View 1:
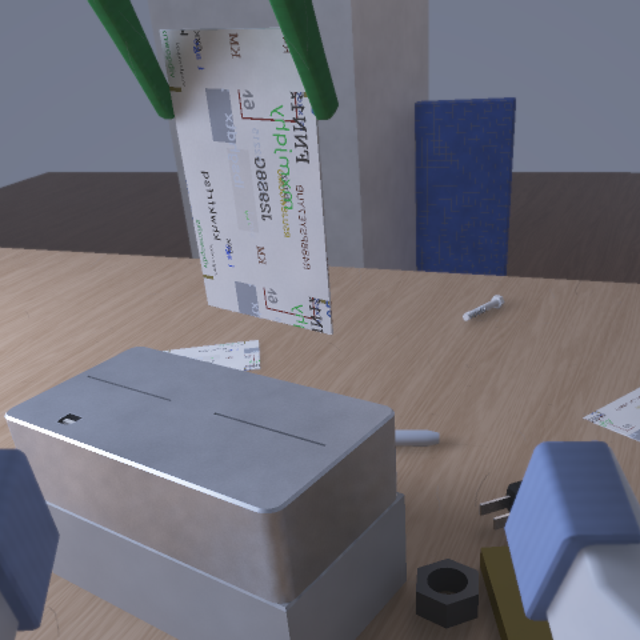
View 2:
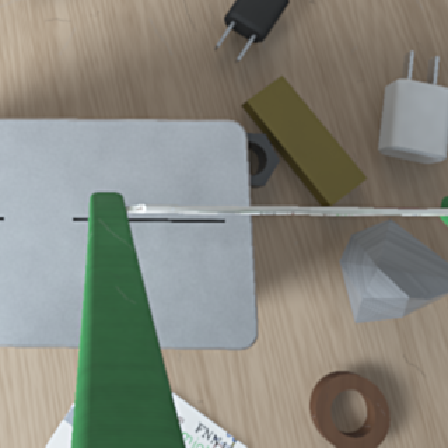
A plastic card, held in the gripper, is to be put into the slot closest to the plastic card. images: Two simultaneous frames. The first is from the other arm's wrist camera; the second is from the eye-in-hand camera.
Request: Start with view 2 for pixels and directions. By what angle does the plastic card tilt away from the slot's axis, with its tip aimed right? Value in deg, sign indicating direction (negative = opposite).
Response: -2
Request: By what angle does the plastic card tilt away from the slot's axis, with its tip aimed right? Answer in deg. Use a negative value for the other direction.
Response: -2
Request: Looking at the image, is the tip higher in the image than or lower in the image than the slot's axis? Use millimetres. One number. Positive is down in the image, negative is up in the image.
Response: -0.5
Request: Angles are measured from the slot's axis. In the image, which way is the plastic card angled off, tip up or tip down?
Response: Tip up
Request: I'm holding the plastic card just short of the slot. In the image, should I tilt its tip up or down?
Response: Down
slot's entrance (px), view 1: (266, 428)
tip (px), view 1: (267, 319)
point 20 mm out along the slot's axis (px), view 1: (260, 380)
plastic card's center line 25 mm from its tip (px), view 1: (258, 247)
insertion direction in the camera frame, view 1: [0.09, 0.83, 0.55]
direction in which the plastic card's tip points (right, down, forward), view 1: [0.09, 0.79, 0.60]
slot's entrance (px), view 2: (148, 220)
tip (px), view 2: (191, 211)
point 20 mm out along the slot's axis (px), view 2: (156, 217)
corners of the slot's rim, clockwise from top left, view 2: (75, 217), (222, 219), (222, 222), (75, 221)
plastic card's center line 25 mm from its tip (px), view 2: (216, 211)
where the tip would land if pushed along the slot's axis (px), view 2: (167, 218)
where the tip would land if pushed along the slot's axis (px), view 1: (281, 431)
